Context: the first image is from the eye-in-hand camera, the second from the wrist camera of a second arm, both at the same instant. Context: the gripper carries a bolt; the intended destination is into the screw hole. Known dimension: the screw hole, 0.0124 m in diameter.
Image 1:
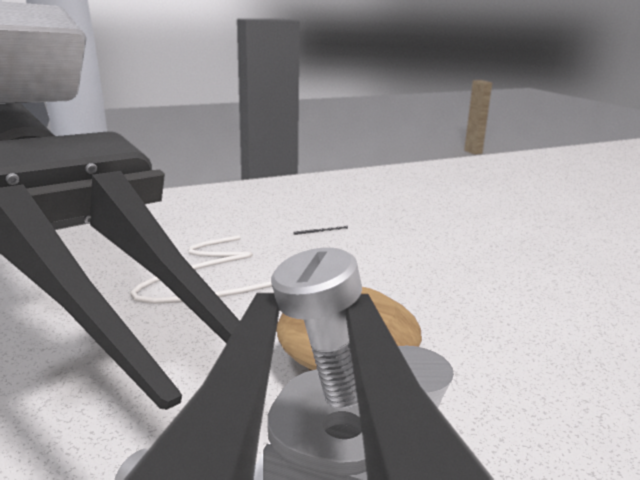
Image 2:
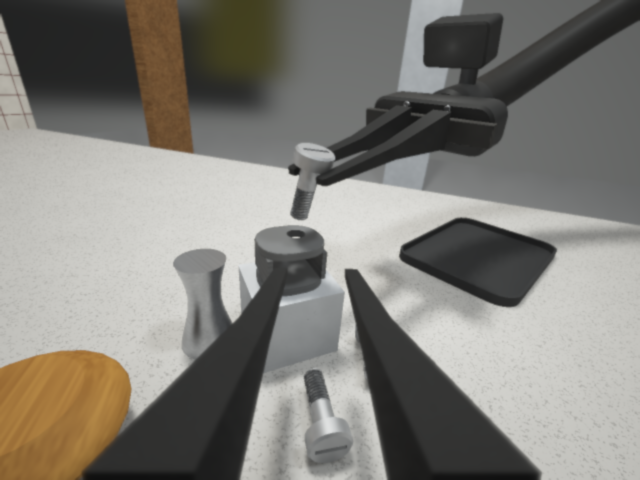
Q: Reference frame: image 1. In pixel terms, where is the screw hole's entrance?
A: (343, 424)
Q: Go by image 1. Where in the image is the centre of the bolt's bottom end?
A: (345, 395)
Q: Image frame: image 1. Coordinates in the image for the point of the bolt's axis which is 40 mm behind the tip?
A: (315, 276)
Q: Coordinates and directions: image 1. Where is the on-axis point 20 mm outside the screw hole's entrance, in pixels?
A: (346, 369)
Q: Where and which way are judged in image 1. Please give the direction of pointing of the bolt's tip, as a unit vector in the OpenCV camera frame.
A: [0.21, 0.88, 0.42]
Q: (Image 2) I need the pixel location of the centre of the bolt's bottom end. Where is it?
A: (298, 215)
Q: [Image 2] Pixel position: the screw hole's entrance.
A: (296, 233)
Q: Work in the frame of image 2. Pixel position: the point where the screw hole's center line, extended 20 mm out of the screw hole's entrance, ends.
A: (297, 204)
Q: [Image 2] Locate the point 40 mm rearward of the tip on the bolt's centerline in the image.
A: (314, 155)
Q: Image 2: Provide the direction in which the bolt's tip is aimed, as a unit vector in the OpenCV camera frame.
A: [-0.26, 0.79, 0.55]
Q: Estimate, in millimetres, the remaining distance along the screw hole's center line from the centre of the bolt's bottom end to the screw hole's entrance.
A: 12.0 mm
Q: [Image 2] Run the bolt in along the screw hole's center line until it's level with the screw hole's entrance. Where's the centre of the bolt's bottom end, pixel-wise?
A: (298, 233)
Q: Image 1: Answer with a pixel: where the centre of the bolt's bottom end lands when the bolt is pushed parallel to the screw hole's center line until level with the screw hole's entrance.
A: (343, 428)
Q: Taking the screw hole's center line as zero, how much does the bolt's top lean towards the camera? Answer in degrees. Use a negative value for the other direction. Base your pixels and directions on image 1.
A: 3
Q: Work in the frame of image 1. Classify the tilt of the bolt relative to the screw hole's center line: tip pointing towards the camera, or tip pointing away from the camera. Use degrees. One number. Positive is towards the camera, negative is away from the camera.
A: -3
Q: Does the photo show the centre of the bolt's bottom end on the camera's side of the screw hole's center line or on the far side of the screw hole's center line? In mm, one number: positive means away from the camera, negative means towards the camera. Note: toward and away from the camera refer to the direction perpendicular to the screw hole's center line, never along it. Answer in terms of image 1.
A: -1.7
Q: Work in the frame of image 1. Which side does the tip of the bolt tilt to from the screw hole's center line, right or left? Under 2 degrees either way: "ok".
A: right
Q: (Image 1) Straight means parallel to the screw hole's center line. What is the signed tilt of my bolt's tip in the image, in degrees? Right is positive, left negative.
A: 14°
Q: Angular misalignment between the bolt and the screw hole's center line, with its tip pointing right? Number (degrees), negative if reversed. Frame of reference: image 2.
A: -11
